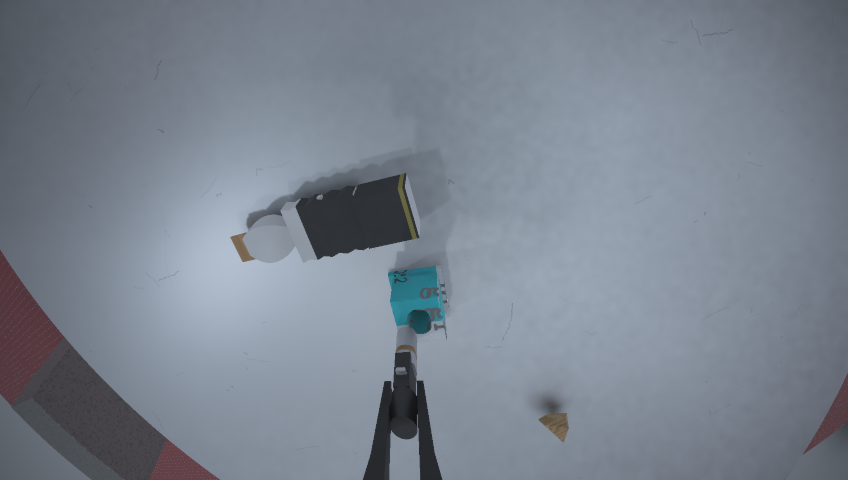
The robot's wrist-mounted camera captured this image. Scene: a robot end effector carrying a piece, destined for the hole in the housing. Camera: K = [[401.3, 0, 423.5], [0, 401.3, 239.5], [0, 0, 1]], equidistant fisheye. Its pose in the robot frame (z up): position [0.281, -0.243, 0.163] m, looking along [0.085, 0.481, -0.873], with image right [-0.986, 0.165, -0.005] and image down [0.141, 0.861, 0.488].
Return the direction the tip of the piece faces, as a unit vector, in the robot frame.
[0.00, -0.06, -1.00]

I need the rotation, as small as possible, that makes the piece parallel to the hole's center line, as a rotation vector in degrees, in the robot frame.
[4, 0, 0]

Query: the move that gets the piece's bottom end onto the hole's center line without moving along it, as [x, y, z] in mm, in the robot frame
[-6.5, -4.7, 0.0]

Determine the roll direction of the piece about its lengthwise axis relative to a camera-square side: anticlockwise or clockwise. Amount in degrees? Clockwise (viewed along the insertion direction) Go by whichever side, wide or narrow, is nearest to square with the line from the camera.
11° anticlockwise

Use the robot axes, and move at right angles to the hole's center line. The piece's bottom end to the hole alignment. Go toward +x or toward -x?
-x

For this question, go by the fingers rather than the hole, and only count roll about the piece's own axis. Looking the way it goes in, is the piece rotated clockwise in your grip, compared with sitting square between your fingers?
No

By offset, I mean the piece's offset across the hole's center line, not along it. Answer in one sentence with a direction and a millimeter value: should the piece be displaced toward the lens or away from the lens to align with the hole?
It should be displaced 6 mm toward the lens.

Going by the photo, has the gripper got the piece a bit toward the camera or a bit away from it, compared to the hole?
A bit away from the camera, 6 mm.

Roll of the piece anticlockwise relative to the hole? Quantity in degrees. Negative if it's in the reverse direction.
-2

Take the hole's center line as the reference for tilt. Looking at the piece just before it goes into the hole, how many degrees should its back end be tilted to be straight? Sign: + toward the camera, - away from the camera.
+4°

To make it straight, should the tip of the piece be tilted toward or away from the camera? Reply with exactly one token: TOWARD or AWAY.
AWAY

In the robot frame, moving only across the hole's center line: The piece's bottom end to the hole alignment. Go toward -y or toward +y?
-y
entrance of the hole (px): [419, 322]
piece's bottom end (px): [407, 336]
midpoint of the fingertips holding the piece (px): [404, 387]
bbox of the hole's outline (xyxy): [407, 309, 431, 334]
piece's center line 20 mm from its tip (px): [405, 369]
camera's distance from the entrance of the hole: 18.6 cm
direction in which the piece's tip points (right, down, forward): [0.00, -0.54, 0.84]

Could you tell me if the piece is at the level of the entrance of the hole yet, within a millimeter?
no
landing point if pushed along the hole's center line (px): [407, 331]
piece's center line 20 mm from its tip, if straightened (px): [405, 367]
